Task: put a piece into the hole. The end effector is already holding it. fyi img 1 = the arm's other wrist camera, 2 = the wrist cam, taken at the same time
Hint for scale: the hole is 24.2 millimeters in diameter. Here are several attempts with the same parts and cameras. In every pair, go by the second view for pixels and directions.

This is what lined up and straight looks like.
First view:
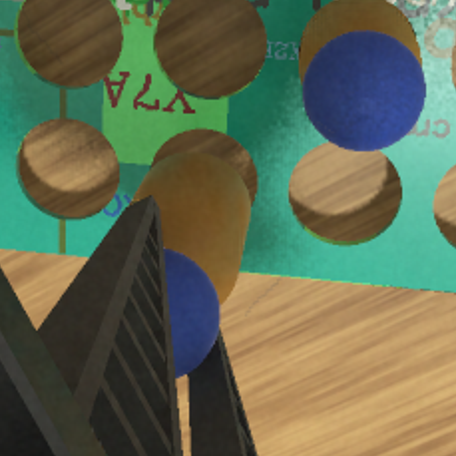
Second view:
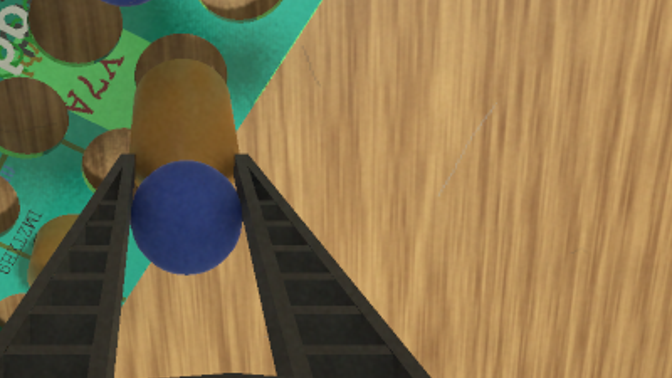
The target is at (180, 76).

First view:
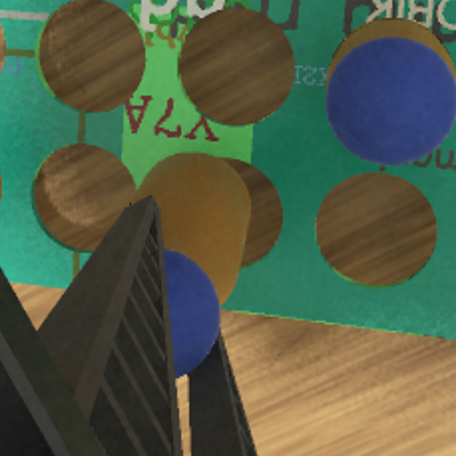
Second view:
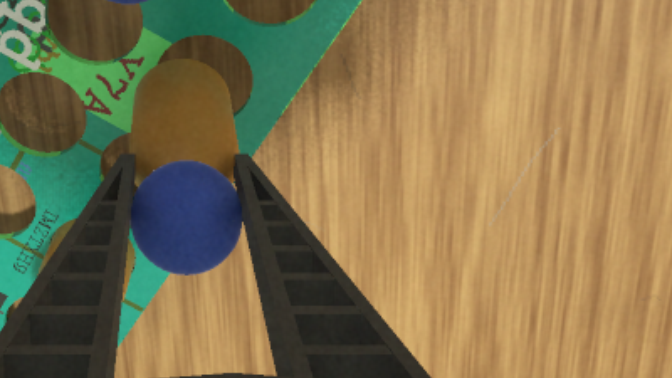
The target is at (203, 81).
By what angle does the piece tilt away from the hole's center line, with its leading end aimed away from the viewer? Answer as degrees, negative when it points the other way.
2

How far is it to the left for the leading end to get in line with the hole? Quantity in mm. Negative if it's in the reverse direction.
-3.8

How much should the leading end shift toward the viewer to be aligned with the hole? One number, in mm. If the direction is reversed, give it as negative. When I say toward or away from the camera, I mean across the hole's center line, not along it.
5.0

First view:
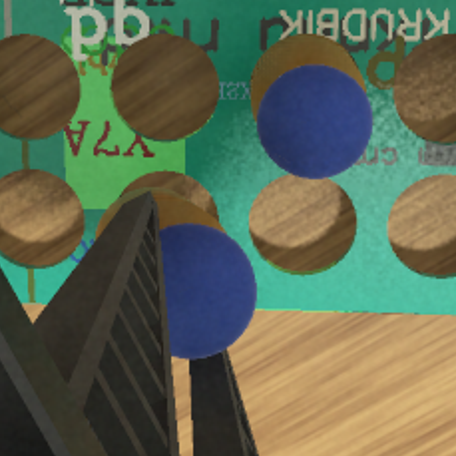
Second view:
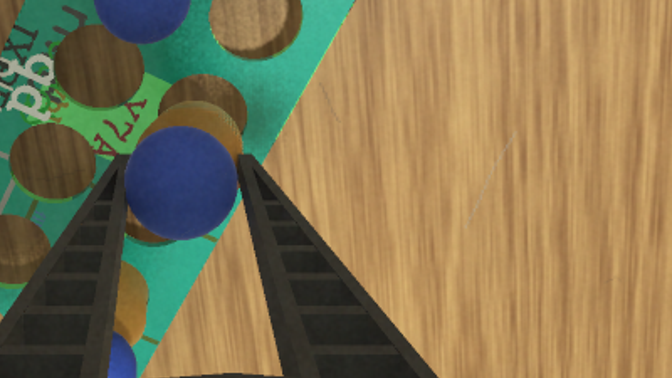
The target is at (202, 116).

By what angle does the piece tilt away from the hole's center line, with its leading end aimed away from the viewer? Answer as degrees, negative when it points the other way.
16

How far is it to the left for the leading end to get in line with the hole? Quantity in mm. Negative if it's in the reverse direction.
-2.3

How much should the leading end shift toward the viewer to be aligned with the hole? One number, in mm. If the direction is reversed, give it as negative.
0.1

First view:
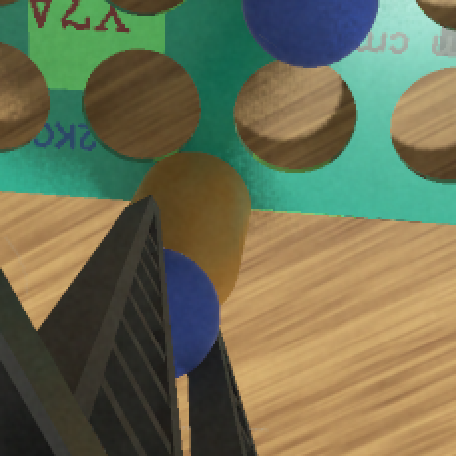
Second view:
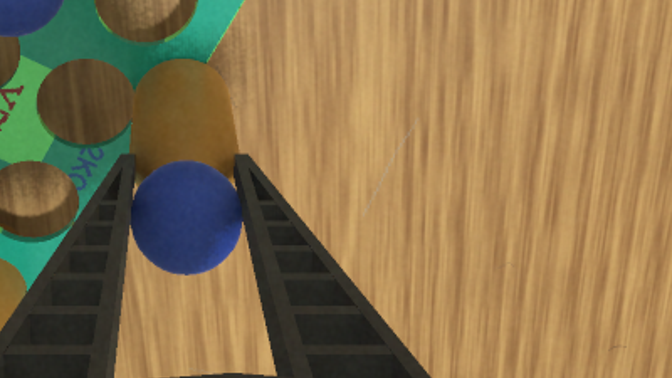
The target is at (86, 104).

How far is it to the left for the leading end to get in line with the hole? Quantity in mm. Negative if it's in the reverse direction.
23.1

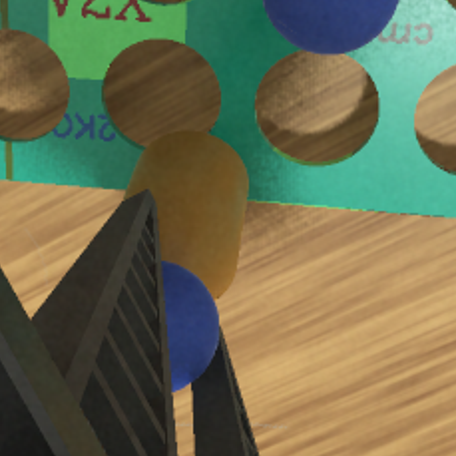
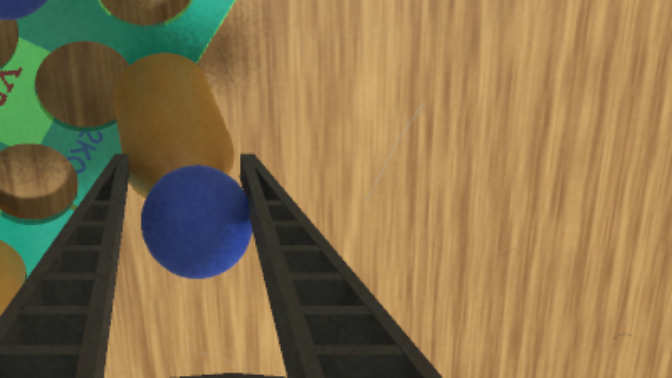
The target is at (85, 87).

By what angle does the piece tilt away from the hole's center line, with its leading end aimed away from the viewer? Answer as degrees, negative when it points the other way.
-2

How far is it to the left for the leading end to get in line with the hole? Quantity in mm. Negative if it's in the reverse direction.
18.3

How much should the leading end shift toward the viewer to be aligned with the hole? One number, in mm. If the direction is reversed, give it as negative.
2.3
